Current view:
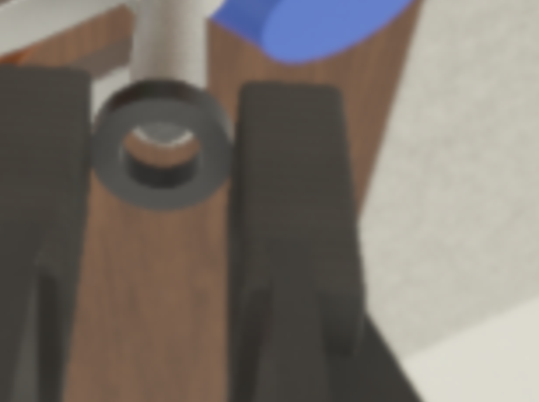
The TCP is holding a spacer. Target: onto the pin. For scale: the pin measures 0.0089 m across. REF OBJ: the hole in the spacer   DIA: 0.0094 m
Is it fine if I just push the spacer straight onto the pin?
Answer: Yes. It's lined up and straight, so guide it straight on.
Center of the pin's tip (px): (164, 122)
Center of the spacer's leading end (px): (162, 133)
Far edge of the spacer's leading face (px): (159, 187)
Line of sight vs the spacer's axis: 38 degrees
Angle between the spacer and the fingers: 0 degrees
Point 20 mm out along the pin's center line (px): (157, 240)
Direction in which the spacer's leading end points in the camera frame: [0.04, -0.57, 0.82]
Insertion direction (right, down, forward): [0.04, -0.57, 0.82]
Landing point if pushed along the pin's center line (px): (163, 121)
